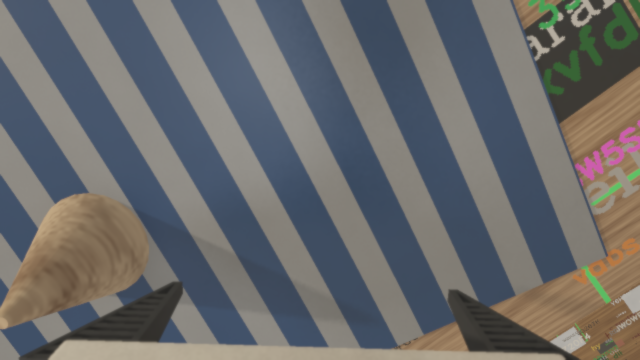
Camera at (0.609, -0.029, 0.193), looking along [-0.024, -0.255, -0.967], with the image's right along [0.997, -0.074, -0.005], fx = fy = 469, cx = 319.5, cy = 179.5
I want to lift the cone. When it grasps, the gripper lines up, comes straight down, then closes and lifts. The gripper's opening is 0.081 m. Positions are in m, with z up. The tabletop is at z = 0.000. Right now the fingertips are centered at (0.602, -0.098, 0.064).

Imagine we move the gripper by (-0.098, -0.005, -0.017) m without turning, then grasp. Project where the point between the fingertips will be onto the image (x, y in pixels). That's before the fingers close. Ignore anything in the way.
(38, 296)

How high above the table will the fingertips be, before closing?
0.047 m

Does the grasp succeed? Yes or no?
Yes

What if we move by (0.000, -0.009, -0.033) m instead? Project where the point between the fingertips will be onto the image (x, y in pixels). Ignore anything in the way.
(318, 270)

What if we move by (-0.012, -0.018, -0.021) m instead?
(287, 309)
